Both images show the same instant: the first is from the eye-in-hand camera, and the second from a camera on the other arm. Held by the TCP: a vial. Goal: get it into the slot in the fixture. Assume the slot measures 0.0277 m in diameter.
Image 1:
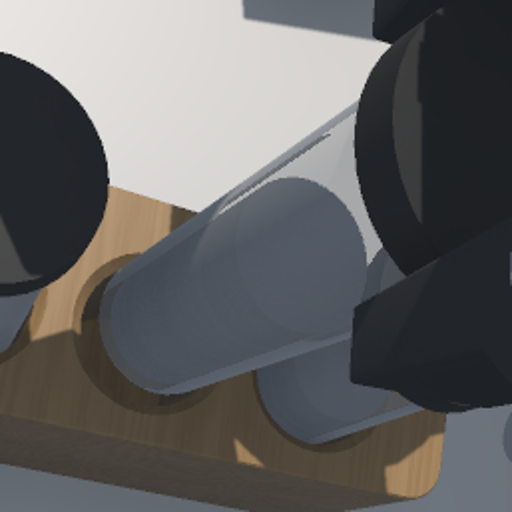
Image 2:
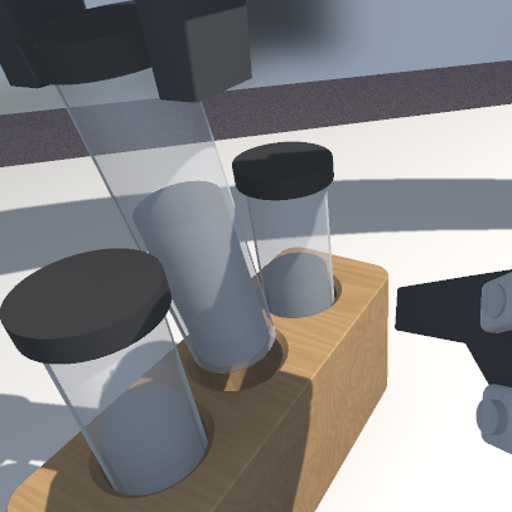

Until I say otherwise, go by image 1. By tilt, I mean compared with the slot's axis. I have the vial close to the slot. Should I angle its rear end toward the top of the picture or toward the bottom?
Top
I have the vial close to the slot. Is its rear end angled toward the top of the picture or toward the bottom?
Bottom
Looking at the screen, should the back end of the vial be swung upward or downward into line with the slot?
upward
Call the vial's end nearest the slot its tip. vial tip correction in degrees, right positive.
7
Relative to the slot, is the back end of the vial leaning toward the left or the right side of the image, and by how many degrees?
Toward the right side, 7 degrees
